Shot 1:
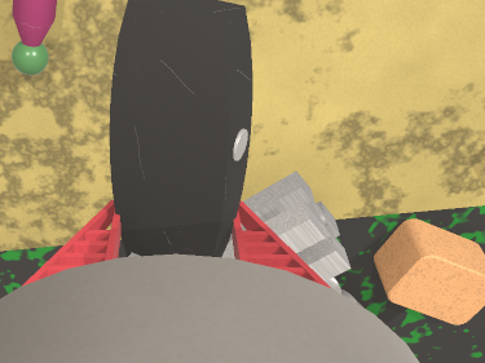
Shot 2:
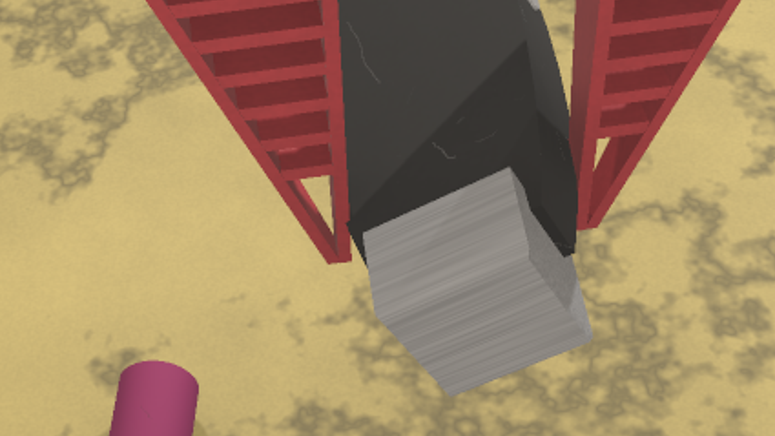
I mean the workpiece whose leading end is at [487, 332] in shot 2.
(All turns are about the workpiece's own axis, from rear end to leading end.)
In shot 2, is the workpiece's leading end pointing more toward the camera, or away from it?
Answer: toward
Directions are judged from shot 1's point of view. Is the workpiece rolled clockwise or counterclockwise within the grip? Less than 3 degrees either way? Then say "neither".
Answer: clockwise
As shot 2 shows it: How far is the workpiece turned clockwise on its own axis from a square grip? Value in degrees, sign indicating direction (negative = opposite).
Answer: -27
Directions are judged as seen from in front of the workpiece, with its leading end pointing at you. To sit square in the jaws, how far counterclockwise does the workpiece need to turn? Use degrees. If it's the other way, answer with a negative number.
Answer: -27
